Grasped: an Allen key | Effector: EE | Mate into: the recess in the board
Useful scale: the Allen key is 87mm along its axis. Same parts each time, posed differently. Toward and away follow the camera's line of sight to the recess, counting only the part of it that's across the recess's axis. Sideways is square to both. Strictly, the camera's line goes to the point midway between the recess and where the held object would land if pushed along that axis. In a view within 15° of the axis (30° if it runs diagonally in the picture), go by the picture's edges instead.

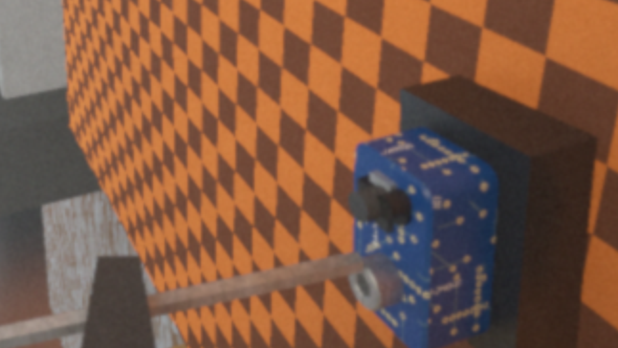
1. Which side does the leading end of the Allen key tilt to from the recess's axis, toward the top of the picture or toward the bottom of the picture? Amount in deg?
down, 5°
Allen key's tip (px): (359, 261)
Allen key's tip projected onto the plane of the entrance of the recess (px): (360, 260)

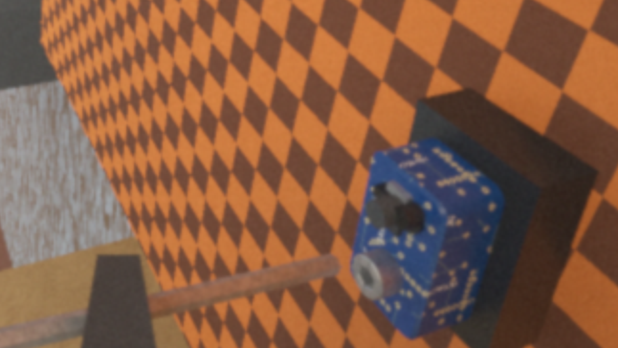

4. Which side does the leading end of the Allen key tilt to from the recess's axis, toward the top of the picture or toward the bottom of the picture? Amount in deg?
down, 3°
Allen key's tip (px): (335, 263)
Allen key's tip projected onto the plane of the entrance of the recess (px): (369, 252)

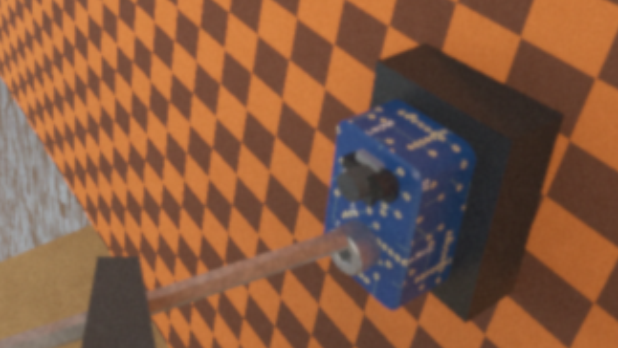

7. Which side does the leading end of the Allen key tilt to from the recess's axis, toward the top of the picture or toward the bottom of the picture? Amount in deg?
down, 7°
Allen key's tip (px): (342, 239)
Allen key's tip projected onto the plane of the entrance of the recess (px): (344, 238)

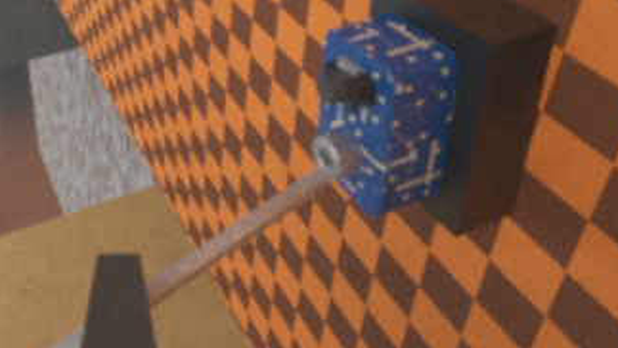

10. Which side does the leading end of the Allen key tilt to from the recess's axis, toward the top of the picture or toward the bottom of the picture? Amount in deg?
up, 12°
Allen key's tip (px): (322, 176)
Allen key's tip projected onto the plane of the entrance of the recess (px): (329, 174)

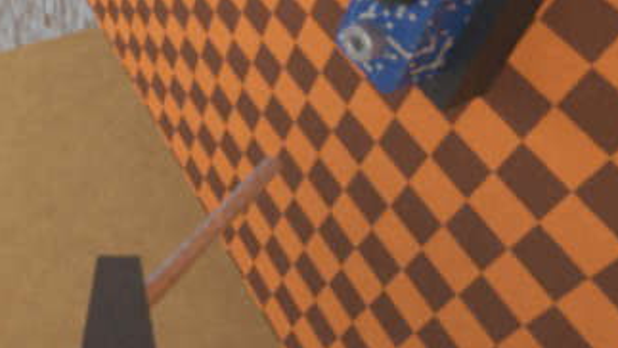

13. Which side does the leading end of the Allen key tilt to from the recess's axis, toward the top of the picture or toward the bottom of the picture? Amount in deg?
up, 16°
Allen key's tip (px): (274, 163)
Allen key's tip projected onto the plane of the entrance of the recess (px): (368, 126)

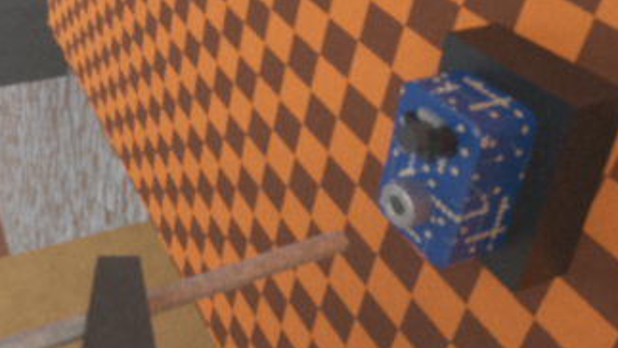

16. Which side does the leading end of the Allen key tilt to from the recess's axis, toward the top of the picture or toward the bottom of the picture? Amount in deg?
up, 1°
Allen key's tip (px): (342, 239)
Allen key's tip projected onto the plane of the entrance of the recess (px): (404, 220)

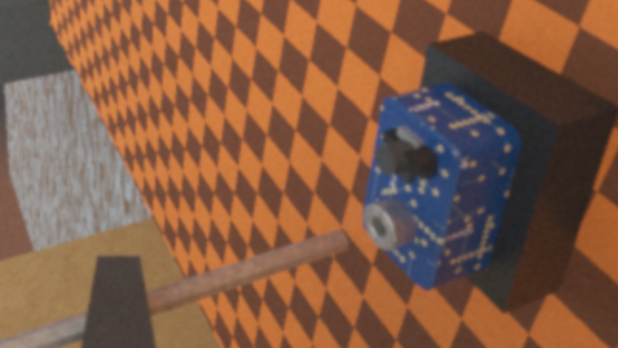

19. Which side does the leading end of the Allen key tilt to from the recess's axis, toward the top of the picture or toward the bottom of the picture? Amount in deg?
0°
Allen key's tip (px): (342, 239)
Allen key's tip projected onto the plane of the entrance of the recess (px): (378, 227)

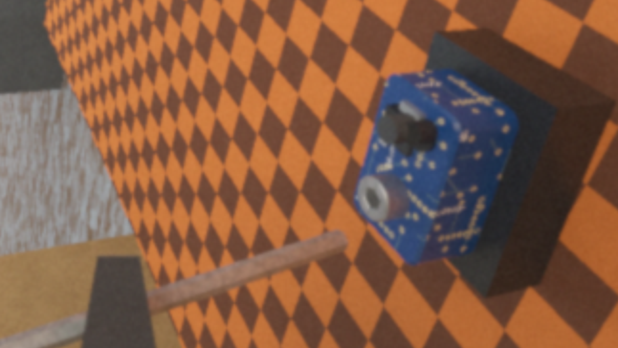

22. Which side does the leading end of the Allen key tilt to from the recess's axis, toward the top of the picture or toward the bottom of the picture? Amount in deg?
up, 6°
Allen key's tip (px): (342, 239)
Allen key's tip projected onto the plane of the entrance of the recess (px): (382, 231)
